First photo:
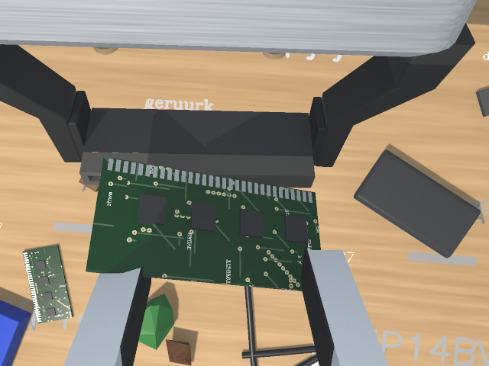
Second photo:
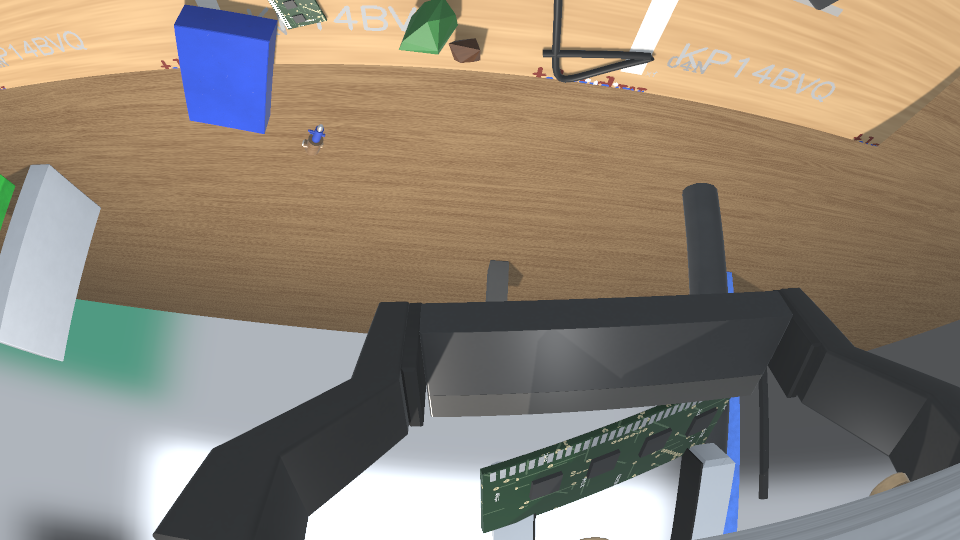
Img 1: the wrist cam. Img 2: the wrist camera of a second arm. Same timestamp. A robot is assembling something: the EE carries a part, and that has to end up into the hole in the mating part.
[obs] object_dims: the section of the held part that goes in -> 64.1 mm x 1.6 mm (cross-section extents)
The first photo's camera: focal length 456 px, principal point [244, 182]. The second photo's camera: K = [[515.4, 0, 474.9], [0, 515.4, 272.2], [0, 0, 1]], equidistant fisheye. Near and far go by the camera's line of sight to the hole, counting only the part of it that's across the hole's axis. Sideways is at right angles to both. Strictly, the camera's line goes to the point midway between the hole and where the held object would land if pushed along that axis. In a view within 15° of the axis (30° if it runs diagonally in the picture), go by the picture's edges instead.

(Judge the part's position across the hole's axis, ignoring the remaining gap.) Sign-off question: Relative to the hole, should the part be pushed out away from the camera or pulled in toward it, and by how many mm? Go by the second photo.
Out away from the camera, 3 mm
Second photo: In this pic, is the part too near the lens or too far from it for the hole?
Too near
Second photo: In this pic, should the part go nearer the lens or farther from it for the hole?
Farther
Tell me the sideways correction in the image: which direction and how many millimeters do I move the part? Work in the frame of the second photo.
Left, 7 mm
